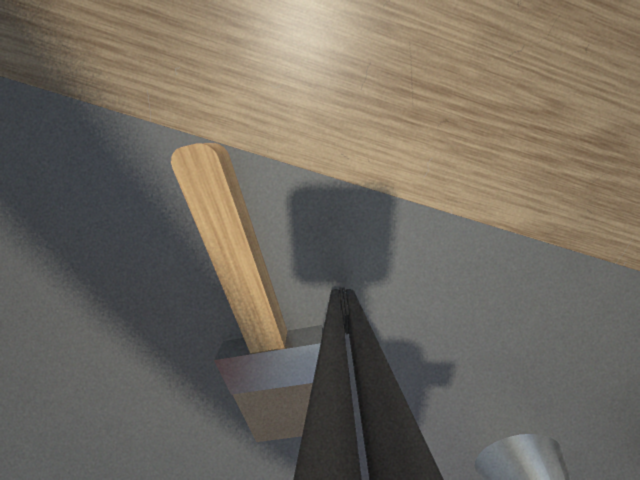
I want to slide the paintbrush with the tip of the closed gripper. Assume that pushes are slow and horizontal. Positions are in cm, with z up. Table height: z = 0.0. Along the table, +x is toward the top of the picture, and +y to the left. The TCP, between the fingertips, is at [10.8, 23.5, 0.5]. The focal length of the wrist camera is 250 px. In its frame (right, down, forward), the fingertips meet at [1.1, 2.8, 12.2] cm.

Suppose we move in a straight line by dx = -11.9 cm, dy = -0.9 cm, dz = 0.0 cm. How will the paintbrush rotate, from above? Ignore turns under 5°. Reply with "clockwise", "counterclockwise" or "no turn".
no turn

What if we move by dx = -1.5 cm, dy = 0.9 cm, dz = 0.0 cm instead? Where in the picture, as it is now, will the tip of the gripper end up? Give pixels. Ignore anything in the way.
[322, 321]

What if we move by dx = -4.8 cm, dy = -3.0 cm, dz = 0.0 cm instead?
[392, 368]

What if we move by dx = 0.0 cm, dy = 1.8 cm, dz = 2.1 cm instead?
[301, 326]
